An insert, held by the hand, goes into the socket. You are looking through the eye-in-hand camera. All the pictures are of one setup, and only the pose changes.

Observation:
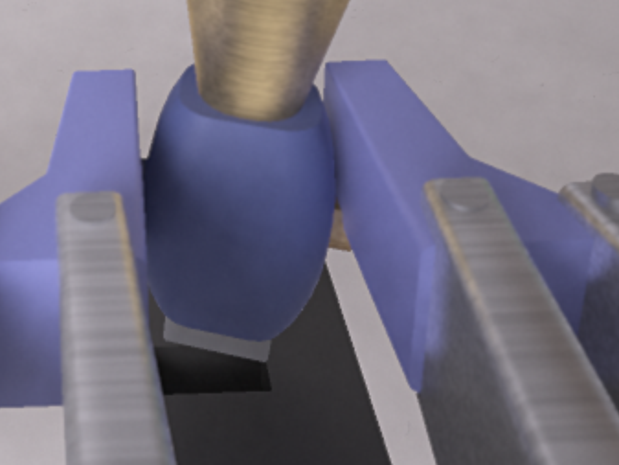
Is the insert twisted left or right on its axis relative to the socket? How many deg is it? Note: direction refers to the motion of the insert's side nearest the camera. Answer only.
left, 12°
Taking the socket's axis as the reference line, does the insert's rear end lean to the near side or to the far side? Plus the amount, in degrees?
far side, 1°
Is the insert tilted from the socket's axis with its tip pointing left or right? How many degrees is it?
left, 6°
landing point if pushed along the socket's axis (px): (216, 349)

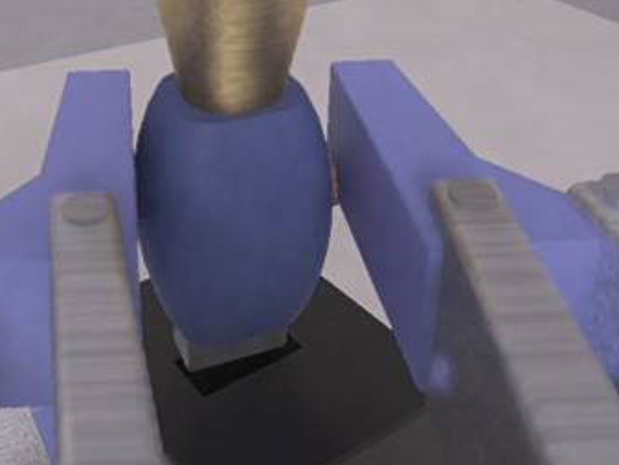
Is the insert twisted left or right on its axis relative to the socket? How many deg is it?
left, 12°
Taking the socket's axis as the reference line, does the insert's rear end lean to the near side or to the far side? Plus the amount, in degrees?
near side, 6°
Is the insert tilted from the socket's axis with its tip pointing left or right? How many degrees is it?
left, 3°
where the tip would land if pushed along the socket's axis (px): (229, 346)

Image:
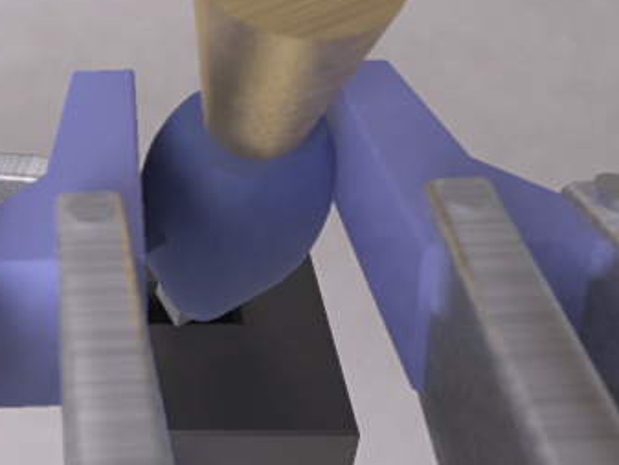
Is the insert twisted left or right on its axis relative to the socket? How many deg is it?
right, 29°
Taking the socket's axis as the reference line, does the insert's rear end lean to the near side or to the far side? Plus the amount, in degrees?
near side, 10°
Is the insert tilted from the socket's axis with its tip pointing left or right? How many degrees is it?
left, 6°
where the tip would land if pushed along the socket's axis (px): (204, 301)

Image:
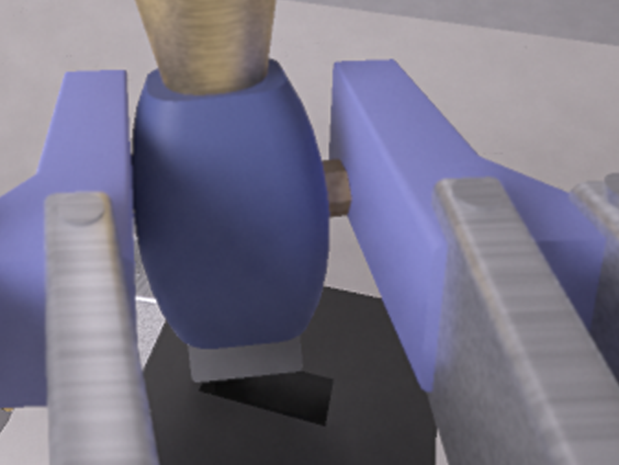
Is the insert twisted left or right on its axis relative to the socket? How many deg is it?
right, 22°
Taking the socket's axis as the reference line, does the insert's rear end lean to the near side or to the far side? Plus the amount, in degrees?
far side, 6°
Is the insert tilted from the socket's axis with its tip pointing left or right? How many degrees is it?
right, 5°
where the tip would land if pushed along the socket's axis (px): (244, 380)

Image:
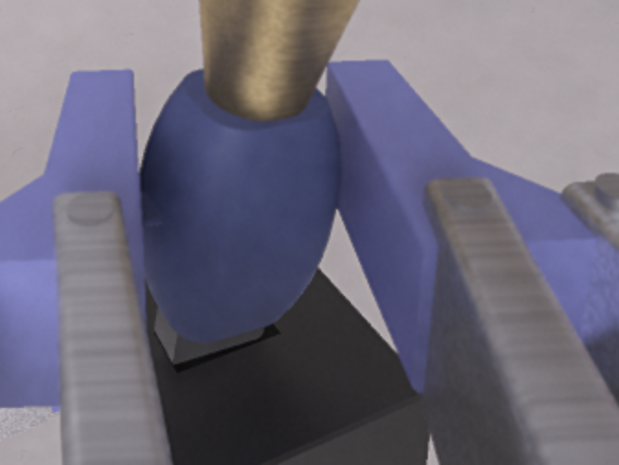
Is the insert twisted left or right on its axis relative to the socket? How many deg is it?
right, 2°
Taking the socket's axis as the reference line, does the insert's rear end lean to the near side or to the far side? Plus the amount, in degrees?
near side, 2°
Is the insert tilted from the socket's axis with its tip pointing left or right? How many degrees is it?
left, 9°
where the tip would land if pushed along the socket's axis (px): (208, 342)

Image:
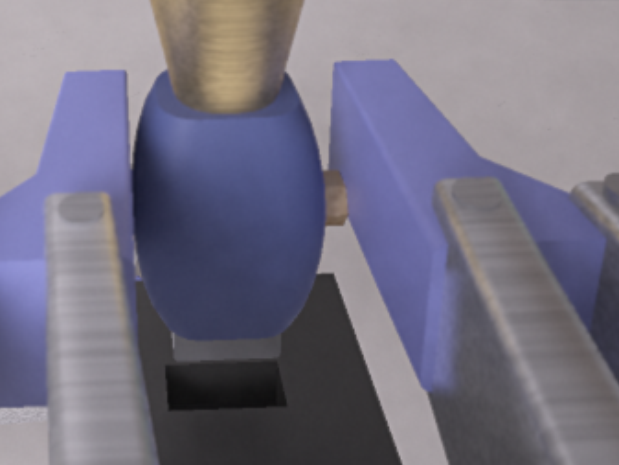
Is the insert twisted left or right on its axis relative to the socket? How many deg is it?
0°
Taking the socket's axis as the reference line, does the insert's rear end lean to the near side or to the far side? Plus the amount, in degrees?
0°
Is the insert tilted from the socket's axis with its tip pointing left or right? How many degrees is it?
0°
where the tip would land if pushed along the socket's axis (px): (224, 385)

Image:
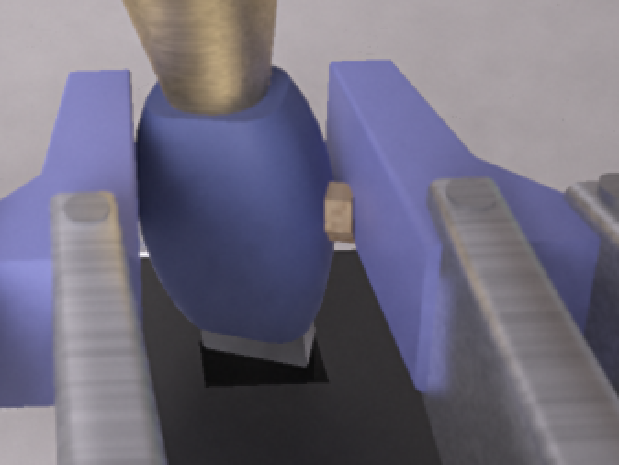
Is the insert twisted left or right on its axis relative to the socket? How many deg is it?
left, 24°
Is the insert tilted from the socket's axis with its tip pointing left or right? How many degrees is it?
right, 8°
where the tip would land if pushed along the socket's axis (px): (259, 348)

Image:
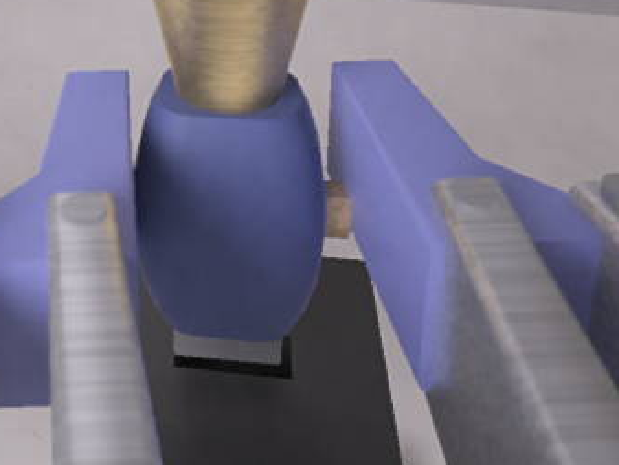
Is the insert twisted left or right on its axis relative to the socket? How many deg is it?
right, 1°
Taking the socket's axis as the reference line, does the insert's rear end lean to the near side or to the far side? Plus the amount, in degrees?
0°
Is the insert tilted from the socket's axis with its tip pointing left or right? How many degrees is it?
0°
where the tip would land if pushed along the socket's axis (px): (227, 363)
